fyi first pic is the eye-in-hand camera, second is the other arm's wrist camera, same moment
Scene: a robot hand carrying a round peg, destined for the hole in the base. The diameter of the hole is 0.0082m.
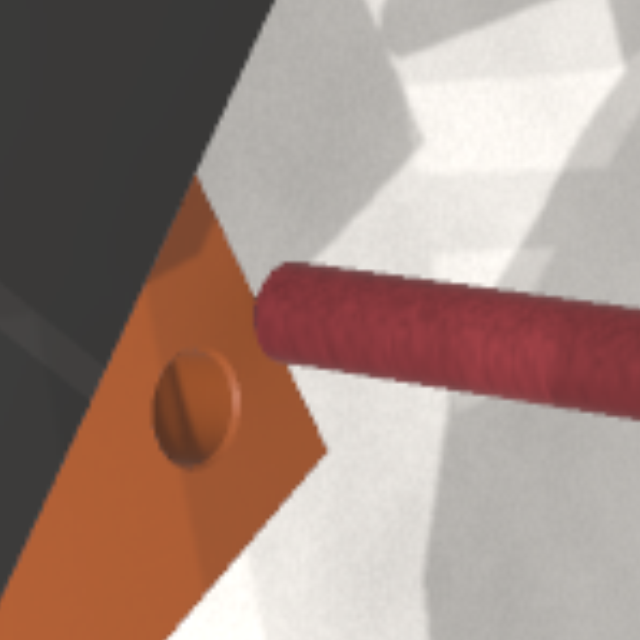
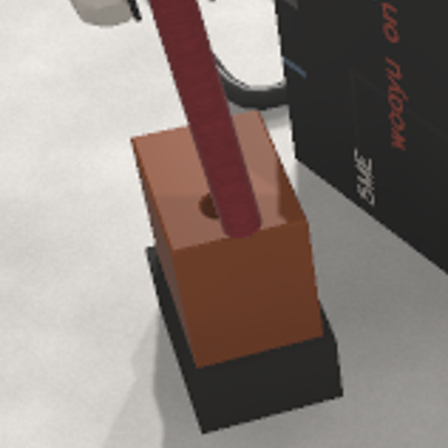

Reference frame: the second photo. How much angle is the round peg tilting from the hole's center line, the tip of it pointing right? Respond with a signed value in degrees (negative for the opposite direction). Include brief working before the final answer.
Tip at (242, 226)
30 mm back along its center line: (202, 94)
If it were straight, that would be at (219, 92)
The difference has a component of 17.4 px left
At about 6.01 px/mm, that's 17.4 / 6.01 = 2.9 mm
Its tail end leans asin(2.9 / 30) = 6° that way, so its tip points right
So: 6
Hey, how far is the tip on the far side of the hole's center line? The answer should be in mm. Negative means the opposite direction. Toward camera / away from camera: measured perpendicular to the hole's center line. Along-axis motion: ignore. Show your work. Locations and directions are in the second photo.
The second photo: tip at (242, 226), hole at (222, 204)
The first photo: tip at (281, 310), hole at (197, 408)
Let g be the gap along the axis, d the offset away from the second photo's camera, and s the offset to the right in the second photo
s ≈ 2.9 mm
In the second photo it looks -4.5 mm out along the axis: 0.77 g + 0.64 d = -4.5
In the first photo it looks 5.5 mm out along the axis: 0.73 g - 0.57 d - 0.38 s = 5.5
Solving: g = 1.8 mm, d = -9.2 mm
So: -9.2
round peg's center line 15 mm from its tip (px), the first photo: (447, 335)
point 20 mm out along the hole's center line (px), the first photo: (416, 423)
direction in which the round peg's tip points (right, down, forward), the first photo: [-0.86, -0.10, 0.50]
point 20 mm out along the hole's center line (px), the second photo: (206, 118)
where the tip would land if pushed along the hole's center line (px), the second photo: (244, 234)
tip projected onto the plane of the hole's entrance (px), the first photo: (262, 310)
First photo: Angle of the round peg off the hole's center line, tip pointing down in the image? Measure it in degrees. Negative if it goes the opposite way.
-5
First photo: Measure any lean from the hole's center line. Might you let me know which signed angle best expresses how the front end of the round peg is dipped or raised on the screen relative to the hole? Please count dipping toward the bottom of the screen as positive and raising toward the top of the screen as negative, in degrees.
-5°
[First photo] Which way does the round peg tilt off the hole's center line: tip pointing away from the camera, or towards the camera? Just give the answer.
towards
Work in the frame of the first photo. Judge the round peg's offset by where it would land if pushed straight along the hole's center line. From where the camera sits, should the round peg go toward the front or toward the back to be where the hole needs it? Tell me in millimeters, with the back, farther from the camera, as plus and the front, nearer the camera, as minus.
-6.2 mm
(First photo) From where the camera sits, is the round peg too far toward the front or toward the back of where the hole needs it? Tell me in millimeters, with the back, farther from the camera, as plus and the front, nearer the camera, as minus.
+6.2 mm
